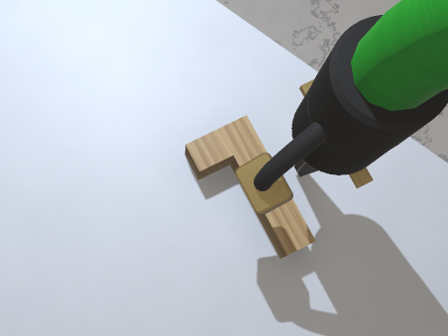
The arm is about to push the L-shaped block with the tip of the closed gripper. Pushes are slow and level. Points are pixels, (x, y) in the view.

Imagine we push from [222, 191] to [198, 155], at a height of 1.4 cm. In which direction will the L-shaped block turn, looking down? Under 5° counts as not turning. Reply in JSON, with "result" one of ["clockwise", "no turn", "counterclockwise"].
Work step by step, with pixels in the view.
In the view, it goes mostly up.
The center of mass is at [251, 180].
The push's line passes left of the center of mass.
Pushing up, left of the center of mass, turns it clockwise.
Answer: {"result": "clockwise"}
